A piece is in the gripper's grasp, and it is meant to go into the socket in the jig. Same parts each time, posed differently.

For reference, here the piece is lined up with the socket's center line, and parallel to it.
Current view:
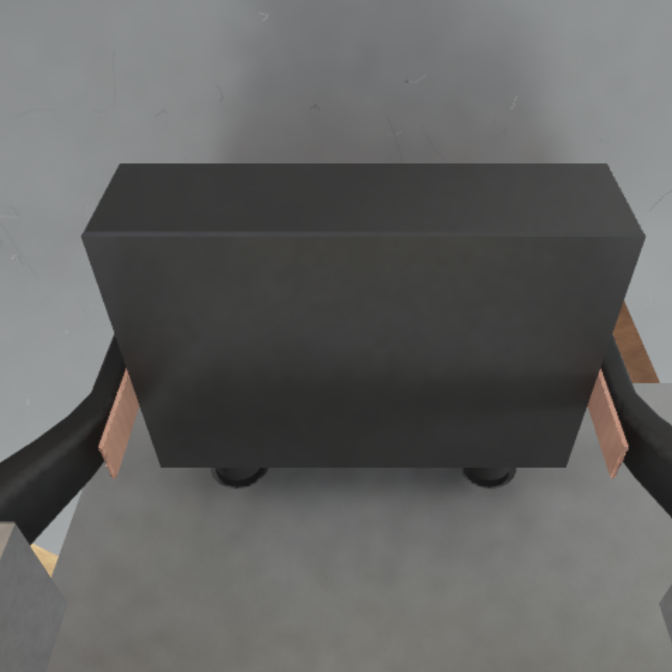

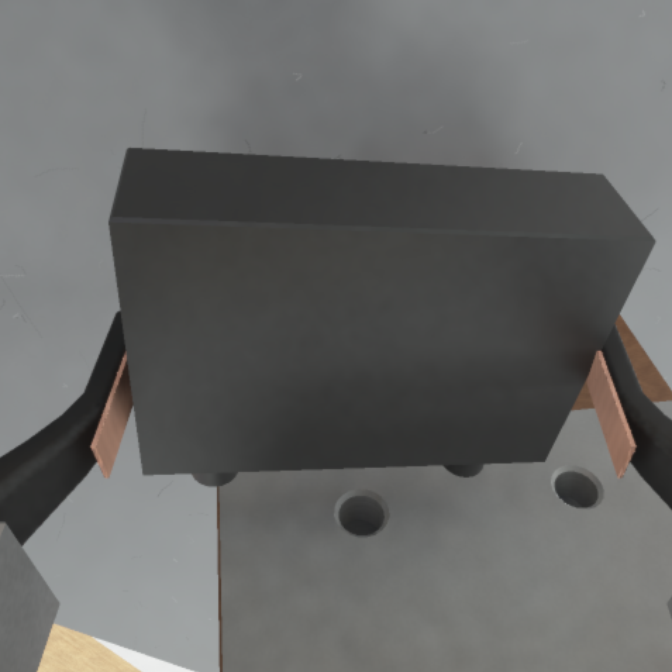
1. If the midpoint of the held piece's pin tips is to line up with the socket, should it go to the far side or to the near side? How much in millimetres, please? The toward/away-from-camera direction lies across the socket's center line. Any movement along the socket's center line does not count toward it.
8 mm to the far side
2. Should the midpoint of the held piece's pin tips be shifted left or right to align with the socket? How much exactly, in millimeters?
24 mm right
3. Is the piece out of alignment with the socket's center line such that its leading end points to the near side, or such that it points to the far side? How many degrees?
2 degrees to the near side
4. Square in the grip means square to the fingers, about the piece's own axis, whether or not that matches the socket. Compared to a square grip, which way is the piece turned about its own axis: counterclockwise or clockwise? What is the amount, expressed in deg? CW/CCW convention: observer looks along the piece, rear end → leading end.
8 degrees counterclockwise
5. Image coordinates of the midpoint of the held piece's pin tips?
(342, 464)

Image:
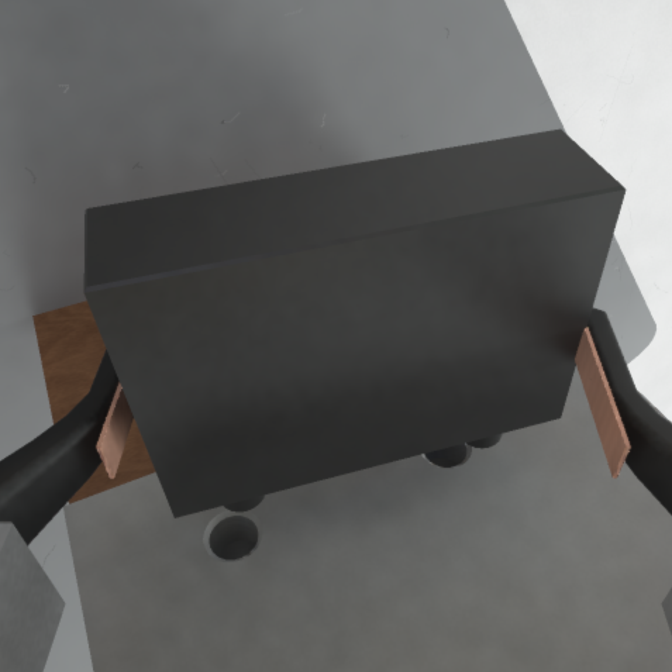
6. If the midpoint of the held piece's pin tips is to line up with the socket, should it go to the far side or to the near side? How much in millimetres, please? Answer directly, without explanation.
1 mm to the far side
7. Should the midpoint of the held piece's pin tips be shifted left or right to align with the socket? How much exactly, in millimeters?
4 mm left
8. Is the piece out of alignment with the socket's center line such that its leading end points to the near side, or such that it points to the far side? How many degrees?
0 degrees
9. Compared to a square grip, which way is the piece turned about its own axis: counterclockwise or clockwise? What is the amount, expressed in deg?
16 degrees counterclockwise
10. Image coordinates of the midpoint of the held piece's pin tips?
(365, 461)

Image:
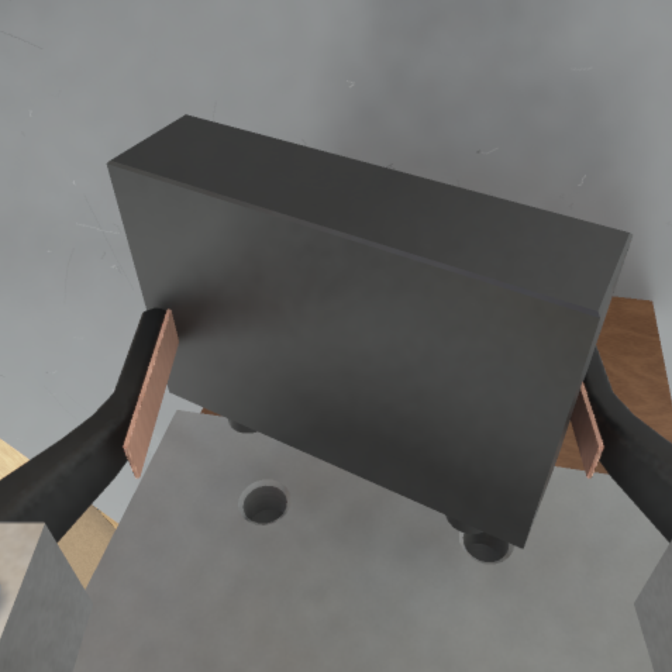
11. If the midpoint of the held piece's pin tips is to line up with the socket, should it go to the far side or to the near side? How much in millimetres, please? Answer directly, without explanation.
1 mm to the near side
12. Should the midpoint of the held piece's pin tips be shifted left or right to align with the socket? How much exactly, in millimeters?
4 mm right
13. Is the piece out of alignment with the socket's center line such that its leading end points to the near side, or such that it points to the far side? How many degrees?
0 degrees
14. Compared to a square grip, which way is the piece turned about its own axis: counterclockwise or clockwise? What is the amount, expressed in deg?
28 degrees clockwise
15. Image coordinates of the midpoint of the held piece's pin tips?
(352, 463)

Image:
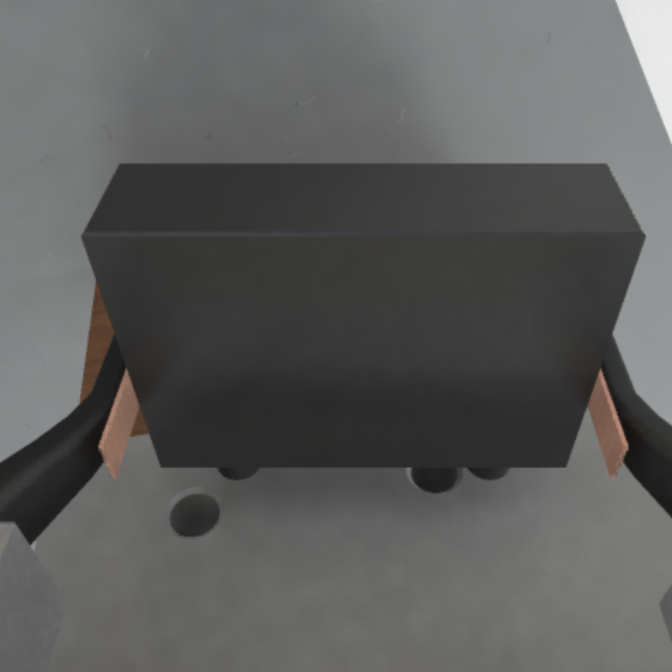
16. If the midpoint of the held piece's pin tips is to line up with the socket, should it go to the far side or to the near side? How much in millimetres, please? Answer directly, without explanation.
2 mm to the near side
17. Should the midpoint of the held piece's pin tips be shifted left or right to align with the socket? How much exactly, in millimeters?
8 mm left
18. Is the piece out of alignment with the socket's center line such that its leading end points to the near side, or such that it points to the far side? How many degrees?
0 degrees
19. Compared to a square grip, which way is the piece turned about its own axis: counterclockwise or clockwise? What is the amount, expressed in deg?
0 degrees
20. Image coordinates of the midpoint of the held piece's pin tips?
(363, 462)

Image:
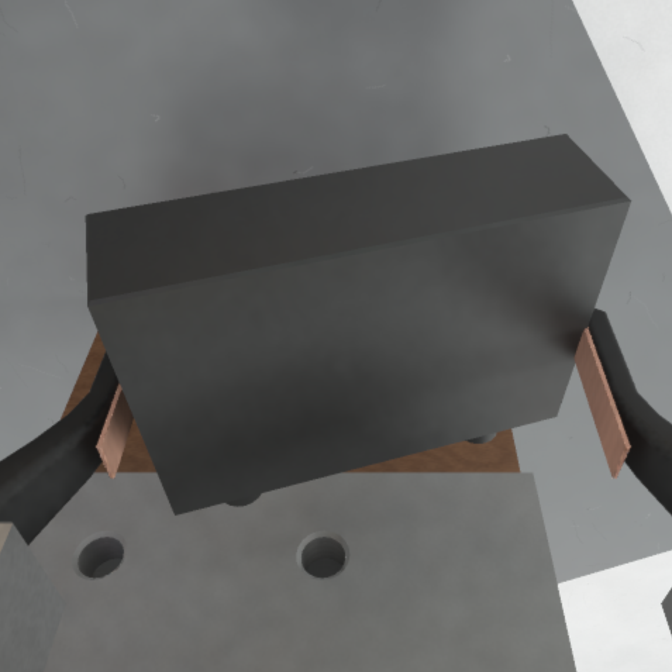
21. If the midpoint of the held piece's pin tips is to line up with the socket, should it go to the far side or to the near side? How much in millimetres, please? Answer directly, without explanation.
0 mm
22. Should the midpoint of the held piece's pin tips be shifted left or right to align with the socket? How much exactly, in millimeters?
30 mm left
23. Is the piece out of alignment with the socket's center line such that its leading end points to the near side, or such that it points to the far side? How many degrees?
3 degrees to the far side
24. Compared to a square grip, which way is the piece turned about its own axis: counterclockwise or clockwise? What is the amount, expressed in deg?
17 degrees counterclockwise
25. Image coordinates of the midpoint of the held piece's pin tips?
(362, 456)

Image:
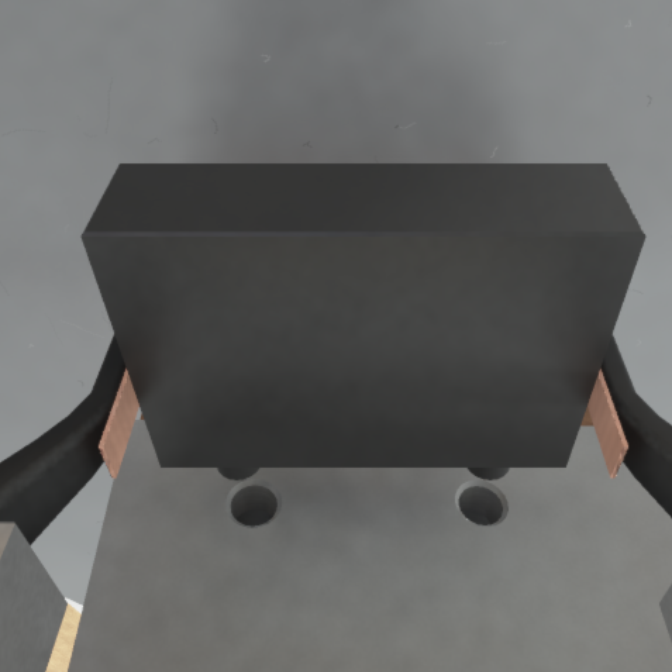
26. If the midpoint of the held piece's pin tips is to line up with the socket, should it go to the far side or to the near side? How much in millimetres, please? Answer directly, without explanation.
0 mm
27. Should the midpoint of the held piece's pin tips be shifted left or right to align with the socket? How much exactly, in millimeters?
2 mm right
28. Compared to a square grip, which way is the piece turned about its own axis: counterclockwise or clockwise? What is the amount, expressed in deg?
0 degrees
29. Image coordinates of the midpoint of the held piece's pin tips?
(363, 462)

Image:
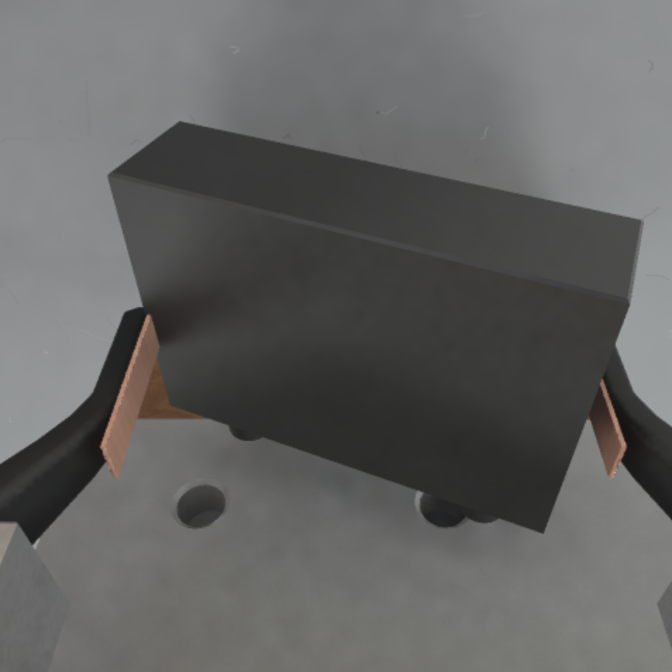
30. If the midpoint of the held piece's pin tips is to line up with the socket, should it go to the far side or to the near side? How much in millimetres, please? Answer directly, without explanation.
4 mm to the near side
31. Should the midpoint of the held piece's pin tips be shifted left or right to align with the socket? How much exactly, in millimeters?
7 mm left
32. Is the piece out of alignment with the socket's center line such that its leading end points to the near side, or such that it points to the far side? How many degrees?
0 degrees
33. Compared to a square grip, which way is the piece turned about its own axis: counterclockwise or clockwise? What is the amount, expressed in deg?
22 degrees clockwise
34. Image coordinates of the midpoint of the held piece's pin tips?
(360, 462)
